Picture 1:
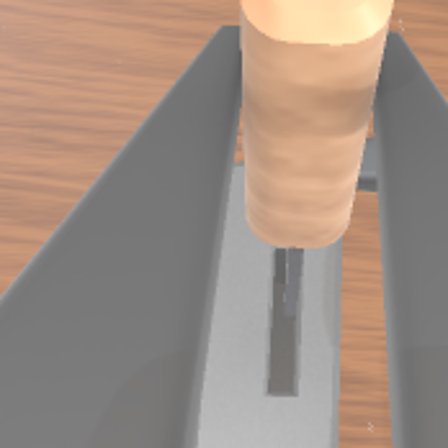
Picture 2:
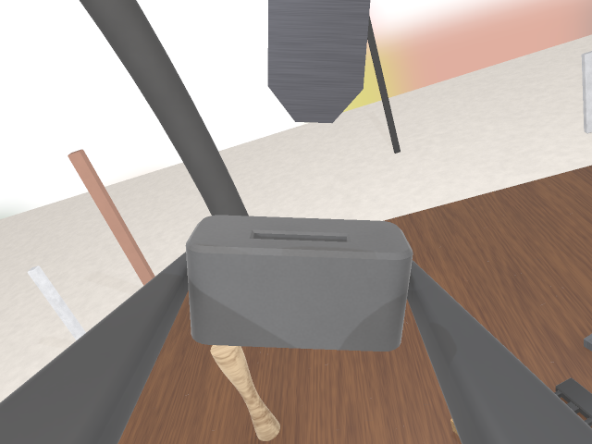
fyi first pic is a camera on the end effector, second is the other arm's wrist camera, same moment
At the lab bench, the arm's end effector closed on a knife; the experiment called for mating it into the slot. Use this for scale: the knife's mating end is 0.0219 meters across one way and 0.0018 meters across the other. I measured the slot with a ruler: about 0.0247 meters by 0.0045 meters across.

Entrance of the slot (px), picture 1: x=284, y=318
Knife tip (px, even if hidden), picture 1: x=292, y=257
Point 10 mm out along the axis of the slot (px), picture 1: x=285, y=303
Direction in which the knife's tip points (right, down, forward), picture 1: [-0.04, 0.51, 0.86]
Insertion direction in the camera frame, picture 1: [-0.04, 0.51, 0.86]
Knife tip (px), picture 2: x=313, y=122
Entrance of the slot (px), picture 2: x=300, y=235
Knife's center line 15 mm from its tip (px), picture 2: x=316, y=55
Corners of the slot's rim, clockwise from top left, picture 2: x=254, y=230, x=346, y=234, x=348, y=241, x=252, y=237
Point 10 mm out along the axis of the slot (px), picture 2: x=301, y=199
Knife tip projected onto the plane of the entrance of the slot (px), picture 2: x=308, y=236
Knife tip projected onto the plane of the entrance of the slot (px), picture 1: x=288, y=305

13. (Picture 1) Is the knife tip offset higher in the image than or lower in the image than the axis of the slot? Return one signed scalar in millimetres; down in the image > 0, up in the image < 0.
-2.2

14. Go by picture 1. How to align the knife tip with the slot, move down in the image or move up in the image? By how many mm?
2.2 mm down
